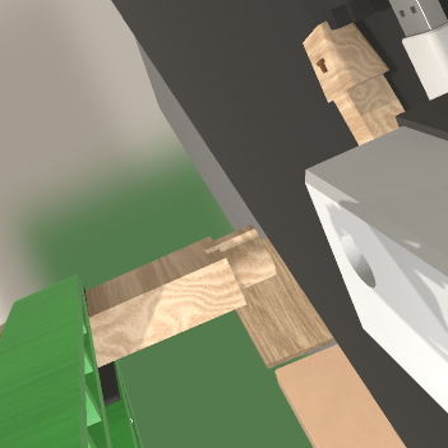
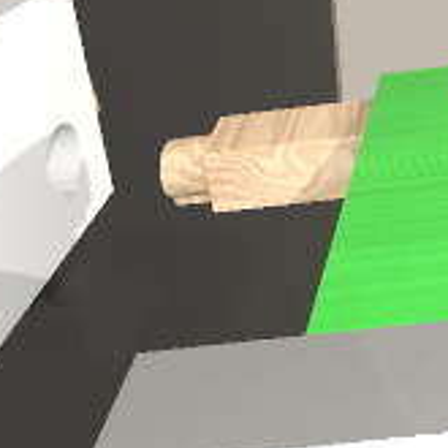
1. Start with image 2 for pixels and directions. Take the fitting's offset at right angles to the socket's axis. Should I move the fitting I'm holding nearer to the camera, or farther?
I should move it nearer.
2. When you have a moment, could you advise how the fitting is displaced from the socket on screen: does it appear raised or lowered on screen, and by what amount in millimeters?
Lowered, 4 mm
